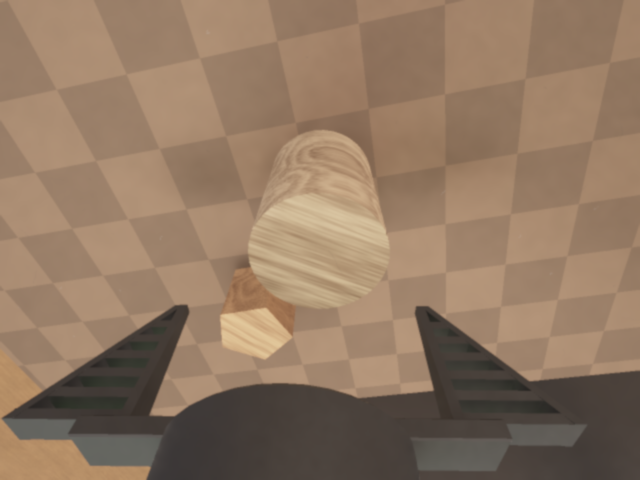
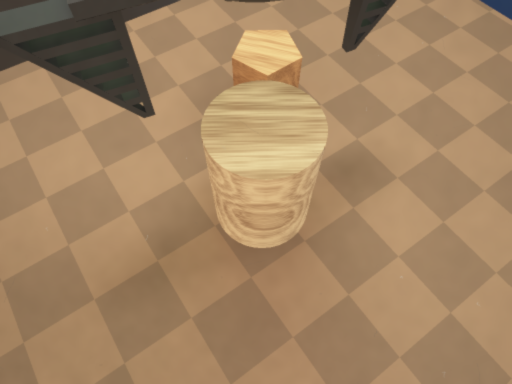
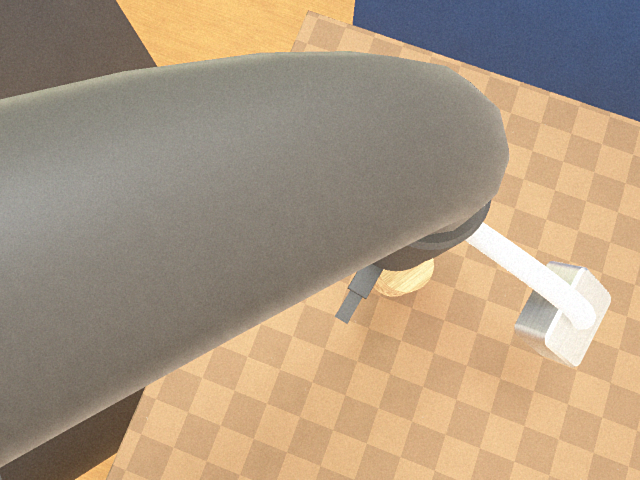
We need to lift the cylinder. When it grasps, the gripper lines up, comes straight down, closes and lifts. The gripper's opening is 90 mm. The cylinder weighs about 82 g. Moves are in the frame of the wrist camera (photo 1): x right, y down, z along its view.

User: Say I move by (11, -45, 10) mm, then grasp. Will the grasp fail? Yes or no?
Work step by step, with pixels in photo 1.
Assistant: Open fingertips: (222, 198) and (435, 198)
Their height above the table: 35 mm
Way in: clear.
The fingers overlap it by 33 mm from their tips.
Width at the pads: 49 mm
Once gripped, the pads press on it about 10° from head-on.
Weight: about 82 g
Center of mass: (320, 211), 7 mm horizontally from the middle of where it's gripped
The pads can hold that.
Answer: No
